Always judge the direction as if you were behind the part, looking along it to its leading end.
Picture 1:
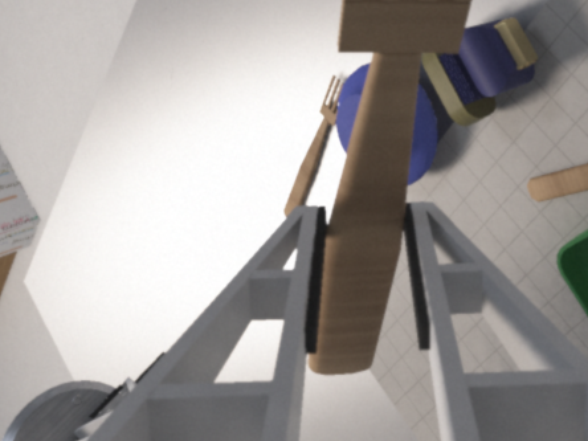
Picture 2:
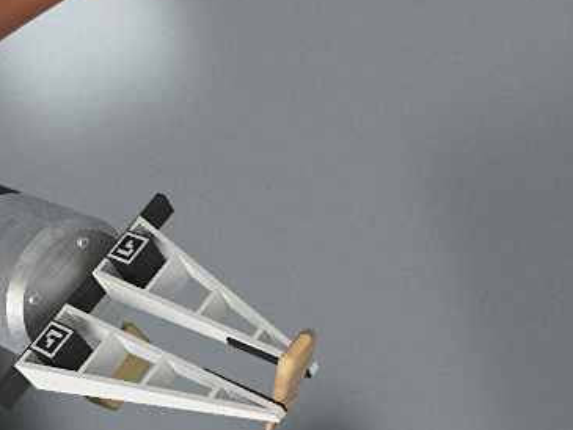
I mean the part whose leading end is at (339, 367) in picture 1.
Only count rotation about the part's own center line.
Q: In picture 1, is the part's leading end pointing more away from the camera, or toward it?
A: away
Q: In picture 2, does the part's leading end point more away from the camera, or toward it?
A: toward
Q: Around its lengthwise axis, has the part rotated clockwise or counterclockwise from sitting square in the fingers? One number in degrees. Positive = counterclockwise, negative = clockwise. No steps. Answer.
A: 5
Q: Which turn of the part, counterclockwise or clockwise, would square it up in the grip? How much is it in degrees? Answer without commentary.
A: 5° clockwise
